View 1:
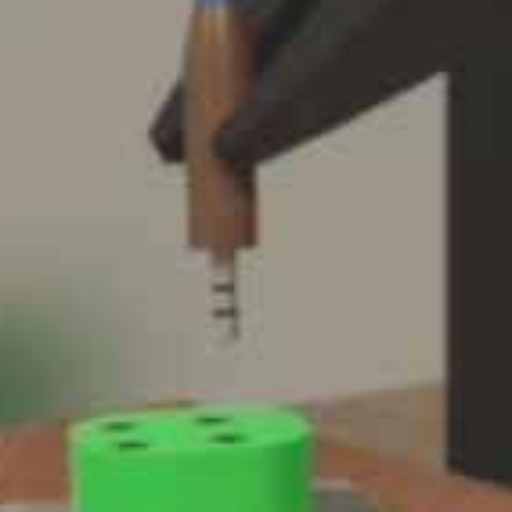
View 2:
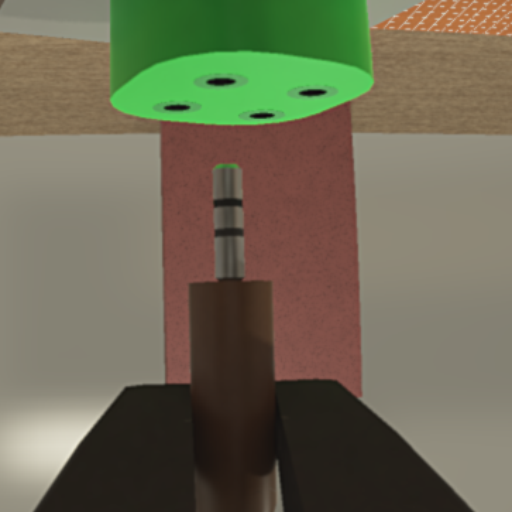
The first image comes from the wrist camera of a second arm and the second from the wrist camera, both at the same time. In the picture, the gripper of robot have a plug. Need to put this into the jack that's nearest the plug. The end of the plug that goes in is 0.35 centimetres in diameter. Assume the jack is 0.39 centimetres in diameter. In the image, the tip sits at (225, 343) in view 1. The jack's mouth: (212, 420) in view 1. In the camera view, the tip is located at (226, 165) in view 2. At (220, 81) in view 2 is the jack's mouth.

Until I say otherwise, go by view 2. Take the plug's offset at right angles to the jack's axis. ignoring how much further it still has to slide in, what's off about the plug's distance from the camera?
it's too close
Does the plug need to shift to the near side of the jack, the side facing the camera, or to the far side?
far
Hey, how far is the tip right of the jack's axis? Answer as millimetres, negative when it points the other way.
0.4
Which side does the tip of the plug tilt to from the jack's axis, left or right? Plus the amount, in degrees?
0°
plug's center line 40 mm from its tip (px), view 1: (217, 62)
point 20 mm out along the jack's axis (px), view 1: (208, 285)
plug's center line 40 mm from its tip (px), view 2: (234, 498)
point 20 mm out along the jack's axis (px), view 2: (225, 239)
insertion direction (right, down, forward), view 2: [-0.02, -0.99, 0.11]
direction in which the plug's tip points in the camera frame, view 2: [-0.02, -0.99, 0.11]
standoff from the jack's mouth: 11.3 mm
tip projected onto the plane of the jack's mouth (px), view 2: (223, 75)
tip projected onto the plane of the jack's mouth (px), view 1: (228, 418)
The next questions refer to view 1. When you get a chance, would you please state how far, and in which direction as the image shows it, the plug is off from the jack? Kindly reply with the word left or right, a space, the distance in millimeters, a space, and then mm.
right 2.3 mm
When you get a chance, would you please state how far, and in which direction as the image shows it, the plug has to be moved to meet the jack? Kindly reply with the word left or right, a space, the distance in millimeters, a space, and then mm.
left 2.3 mm
